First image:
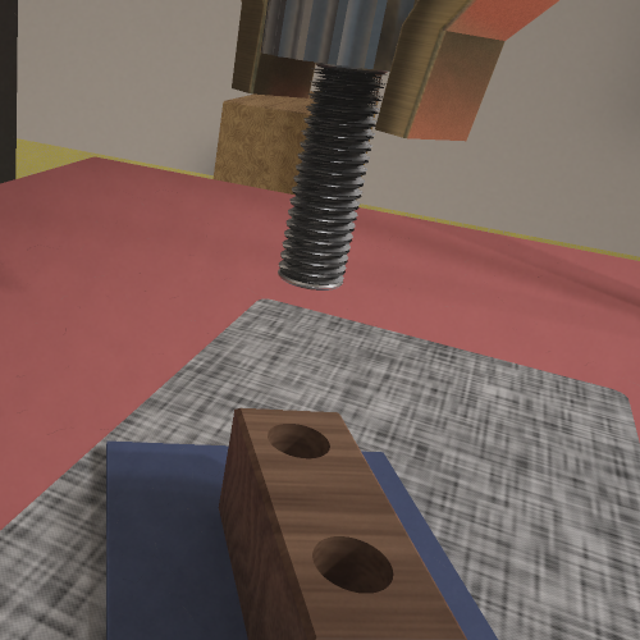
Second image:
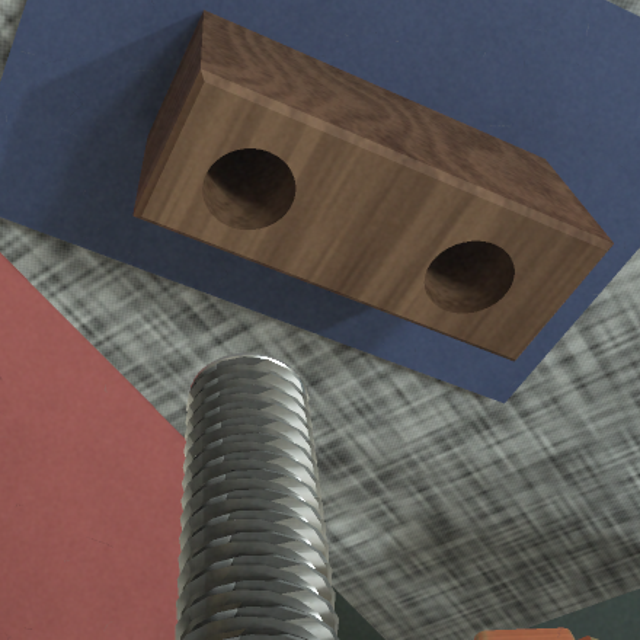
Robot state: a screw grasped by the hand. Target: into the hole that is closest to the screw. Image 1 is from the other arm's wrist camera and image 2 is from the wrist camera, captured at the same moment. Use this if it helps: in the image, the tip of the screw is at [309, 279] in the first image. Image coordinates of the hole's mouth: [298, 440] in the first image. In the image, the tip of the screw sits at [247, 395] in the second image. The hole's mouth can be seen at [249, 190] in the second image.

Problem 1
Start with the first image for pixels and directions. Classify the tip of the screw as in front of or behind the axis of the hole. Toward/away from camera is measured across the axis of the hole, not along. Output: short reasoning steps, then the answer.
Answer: The first image: tip at [309, 279], hole at [298, 440]
The second image: tip at [247, 395], hole at [249, 190]
Let g be the gap along the axis, d the offset away from the first image's camera, and s the offset to the right in the first image
s ≈ -6.7 mm
In the first image it looks 47.1 mm out along the axis: 0.86 g + 0.52 d + 0.01 s = 47.1
In the second image it looks 33.7 mm out along the axis: 0.48 g - 0.66 d - 0.58 s = 33.7
Solving: g = 57.1 mm, d = -3.7 mm
Answer: in front

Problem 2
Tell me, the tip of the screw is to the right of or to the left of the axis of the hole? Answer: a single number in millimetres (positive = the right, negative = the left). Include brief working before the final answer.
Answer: Tip at [309, 279], hole at [298, 440]
Gap along the axis ≈ 57.2 mm
Pushed straight in, it lands at [277, 441]
Its miss has a component of 20.5 px to the left
Scale that way ≈ 3.07 px/mm
Offset = 20.5 / 3.07 = 6.7 mm
Answer: -6.7
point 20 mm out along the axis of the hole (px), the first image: [309, 388]
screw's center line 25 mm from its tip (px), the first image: [325, 196]
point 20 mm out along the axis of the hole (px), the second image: [252, 238]
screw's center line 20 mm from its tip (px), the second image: [251, 495]
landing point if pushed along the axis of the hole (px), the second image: [239, 218]

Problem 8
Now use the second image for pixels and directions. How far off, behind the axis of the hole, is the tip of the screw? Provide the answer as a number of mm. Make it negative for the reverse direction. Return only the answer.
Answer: 7.1

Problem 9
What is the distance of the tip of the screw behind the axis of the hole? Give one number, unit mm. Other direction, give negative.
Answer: 7.1

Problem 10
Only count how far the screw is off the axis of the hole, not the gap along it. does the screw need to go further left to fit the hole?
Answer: no

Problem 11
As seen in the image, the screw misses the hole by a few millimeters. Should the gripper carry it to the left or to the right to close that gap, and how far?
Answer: To the right, 2.6 mm
